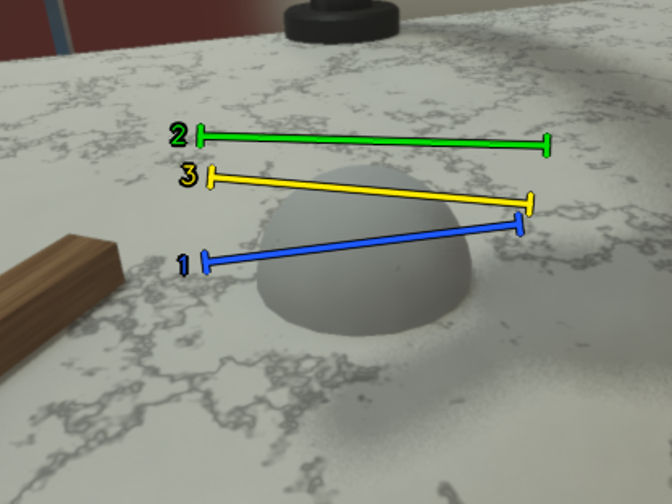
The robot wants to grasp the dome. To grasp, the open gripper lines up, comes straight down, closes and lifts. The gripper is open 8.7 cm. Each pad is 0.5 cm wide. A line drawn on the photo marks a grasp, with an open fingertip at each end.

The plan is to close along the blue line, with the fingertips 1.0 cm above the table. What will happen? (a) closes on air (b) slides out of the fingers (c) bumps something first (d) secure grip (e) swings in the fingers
d
